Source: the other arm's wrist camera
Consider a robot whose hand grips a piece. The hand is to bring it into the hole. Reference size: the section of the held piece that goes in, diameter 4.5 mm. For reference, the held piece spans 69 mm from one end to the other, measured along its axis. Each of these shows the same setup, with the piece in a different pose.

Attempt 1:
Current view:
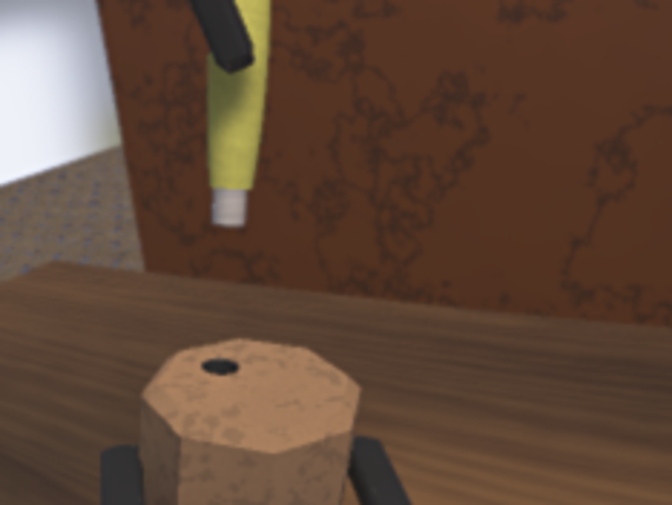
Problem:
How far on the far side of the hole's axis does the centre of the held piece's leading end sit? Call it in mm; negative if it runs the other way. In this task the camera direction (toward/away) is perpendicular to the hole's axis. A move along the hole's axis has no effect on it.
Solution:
2.1
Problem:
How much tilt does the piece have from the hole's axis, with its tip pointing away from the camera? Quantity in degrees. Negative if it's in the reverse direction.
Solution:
-11
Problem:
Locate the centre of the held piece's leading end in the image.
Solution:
[228, 223]
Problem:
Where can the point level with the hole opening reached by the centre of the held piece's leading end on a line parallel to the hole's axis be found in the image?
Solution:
[220, 359]

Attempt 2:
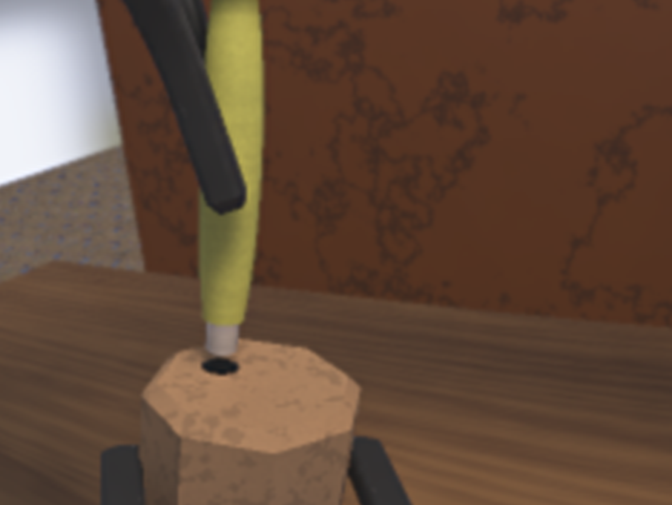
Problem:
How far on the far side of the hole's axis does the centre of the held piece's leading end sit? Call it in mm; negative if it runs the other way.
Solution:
0.0
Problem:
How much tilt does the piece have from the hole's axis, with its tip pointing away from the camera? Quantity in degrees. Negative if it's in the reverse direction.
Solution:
0
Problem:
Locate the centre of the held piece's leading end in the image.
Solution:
[221, 348]
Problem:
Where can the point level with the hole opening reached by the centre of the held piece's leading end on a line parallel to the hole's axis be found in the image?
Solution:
[220, 366]

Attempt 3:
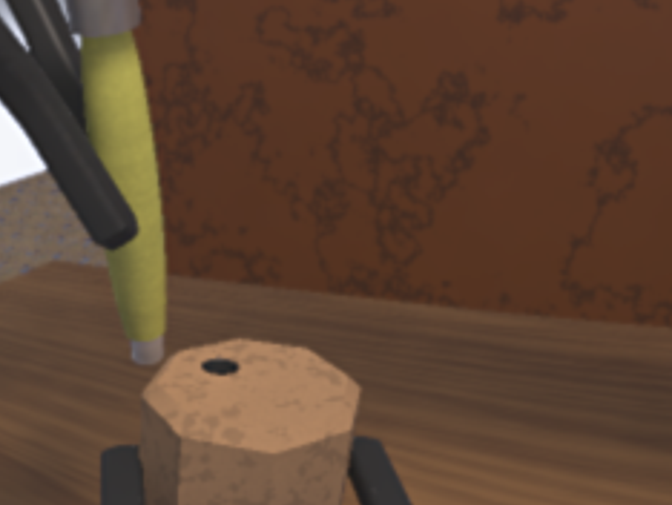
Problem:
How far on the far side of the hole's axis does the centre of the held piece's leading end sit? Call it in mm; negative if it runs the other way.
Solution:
1.4
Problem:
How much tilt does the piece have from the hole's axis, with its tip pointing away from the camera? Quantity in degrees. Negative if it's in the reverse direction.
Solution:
14
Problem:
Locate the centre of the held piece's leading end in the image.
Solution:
[148, 355]
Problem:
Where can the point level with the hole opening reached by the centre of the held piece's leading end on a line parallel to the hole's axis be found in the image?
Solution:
[148, 359]

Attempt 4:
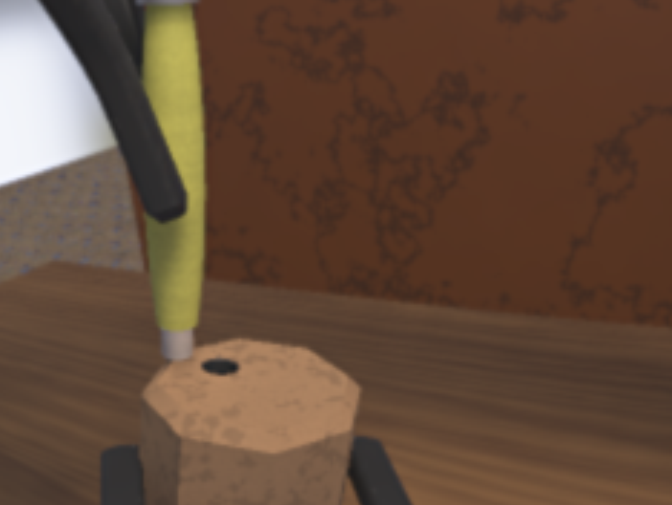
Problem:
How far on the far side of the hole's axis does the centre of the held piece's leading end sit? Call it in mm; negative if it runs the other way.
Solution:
0.9
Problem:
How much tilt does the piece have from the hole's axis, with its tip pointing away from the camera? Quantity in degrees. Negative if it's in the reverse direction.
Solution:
1
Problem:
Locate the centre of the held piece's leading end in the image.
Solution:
[177, 353]
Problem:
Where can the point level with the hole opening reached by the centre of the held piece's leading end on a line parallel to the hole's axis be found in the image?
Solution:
[177, 361]

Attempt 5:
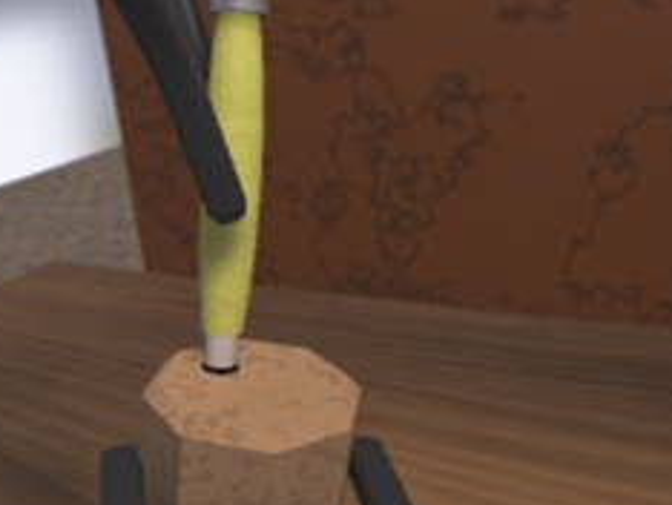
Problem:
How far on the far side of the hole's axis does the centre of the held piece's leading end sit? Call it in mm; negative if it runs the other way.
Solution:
0.1
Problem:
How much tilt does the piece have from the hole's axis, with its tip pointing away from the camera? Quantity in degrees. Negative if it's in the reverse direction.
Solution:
-10
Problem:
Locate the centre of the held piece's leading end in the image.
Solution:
[219, 363]
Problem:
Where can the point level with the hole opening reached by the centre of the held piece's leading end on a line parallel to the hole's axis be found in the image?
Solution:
[219, 366]

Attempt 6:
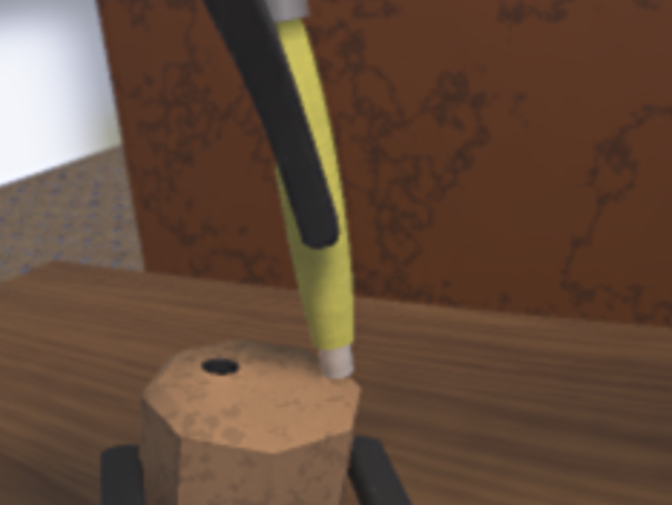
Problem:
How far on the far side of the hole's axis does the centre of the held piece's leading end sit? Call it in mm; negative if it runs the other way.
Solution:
-0.2
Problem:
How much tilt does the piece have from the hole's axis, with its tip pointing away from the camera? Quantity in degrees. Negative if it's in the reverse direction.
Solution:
-2
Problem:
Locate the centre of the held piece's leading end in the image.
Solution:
[337, 372]
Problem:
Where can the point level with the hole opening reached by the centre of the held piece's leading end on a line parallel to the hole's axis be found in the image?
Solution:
[336, 376]

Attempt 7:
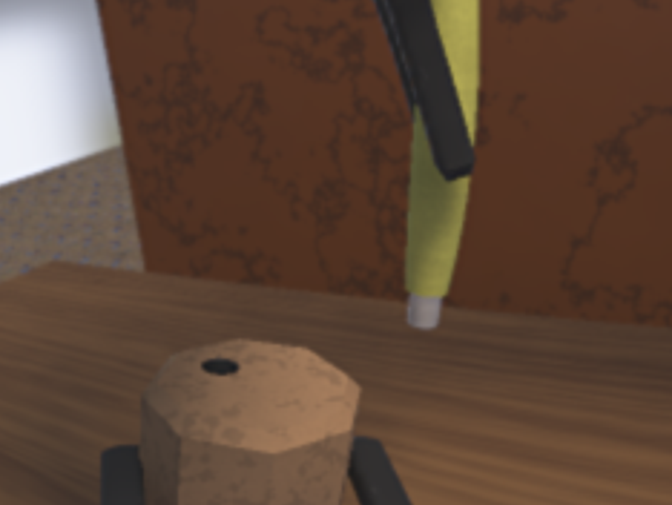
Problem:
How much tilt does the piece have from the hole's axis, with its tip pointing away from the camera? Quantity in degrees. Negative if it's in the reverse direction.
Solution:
0
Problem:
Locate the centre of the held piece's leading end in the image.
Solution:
[422, 322]
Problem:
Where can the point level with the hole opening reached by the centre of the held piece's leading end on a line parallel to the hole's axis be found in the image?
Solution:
[413, 375]

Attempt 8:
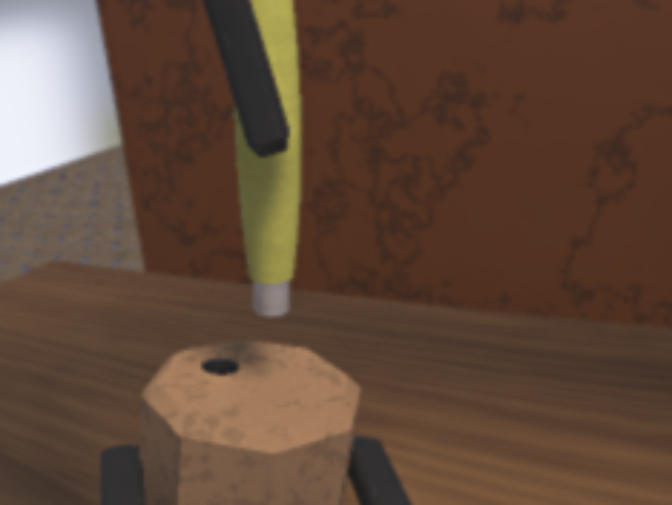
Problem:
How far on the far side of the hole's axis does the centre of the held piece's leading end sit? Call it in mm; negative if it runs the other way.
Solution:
-4.6
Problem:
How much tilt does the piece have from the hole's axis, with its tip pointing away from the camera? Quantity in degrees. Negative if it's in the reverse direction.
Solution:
1
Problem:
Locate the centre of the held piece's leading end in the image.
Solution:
[271, 309]
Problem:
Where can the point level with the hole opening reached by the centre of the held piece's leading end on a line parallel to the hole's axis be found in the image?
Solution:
[265, 384]
